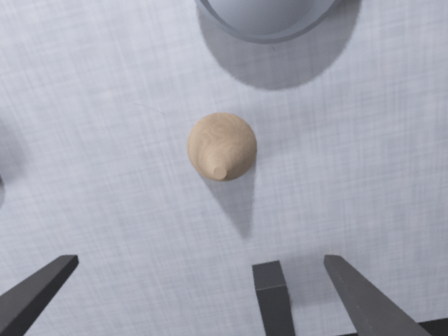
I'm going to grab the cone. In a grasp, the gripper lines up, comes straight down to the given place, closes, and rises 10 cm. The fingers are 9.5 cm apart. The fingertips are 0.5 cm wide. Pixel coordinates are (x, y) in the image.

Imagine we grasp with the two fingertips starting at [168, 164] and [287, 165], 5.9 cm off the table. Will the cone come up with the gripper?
Yes.
